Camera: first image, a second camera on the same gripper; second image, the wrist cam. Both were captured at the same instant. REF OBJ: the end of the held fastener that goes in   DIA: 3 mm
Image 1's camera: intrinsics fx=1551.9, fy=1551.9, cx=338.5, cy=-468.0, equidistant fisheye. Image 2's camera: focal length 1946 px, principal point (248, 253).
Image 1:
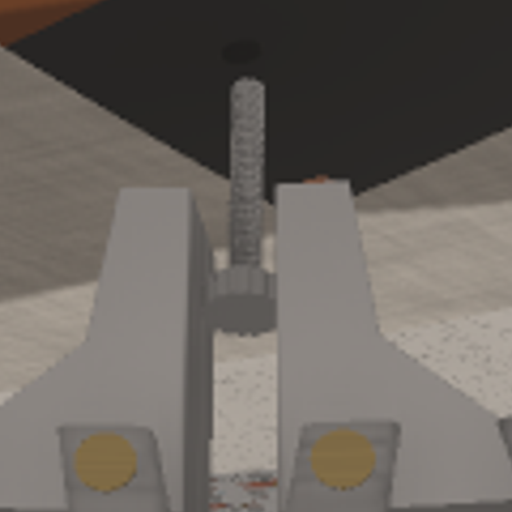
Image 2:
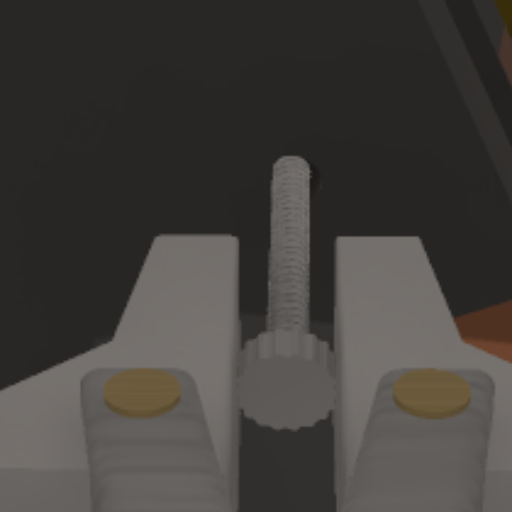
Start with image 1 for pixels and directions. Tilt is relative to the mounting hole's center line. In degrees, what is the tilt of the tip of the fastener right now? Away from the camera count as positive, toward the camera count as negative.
+11°

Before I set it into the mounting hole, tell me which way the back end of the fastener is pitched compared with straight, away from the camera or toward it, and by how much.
Toward the camera by 11°

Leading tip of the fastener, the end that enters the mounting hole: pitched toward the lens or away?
Away

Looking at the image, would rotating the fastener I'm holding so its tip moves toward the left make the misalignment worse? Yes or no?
No

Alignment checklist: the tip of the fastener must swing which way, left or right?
left

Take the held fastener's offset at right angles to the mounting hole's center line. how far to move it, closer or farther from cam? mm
closer, 2 mm
